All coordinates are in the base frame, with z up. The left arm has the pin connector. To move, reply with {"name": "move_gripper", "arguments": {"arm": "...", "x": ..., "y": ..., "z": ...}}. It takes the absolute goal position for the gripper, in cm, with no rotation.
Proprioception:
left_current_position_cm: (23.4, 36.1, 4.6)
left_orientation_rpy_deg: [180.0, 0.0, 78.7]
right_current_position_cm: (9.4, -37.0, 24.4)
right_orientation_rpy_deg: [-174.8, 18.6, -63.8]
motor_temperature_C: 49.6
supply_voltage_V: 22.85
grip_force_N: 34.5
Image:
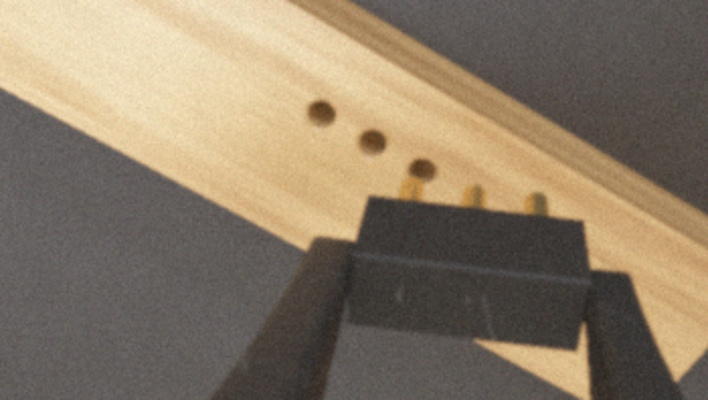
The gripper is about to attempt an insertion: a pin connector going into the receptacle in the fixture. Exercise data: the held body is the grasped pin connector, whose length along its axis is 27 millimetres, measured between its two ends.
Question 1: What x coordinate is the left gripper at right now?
23.4

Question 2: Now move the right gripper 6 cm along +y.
{"name": "move_gripper", "arguments": {"arm": "right", "x": 9.4, "y": -31.0, "z": 24.4}}
